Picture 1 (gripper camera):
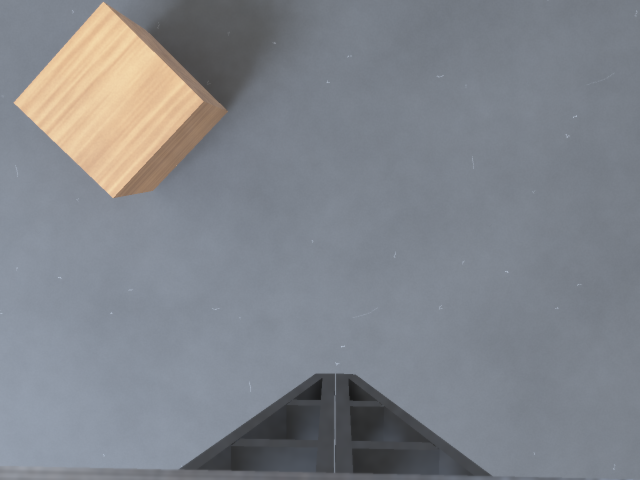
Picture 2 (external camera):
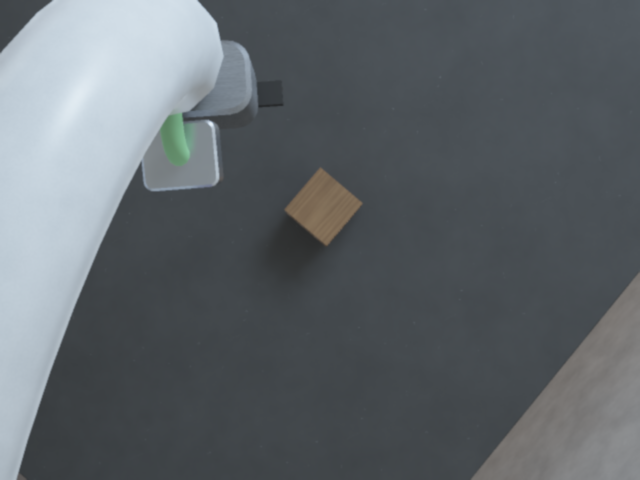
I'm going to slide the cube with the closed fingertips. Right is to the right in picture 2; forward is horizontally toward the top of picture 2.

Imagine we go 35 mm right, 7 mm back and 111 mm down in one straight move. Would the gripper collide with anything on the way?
No
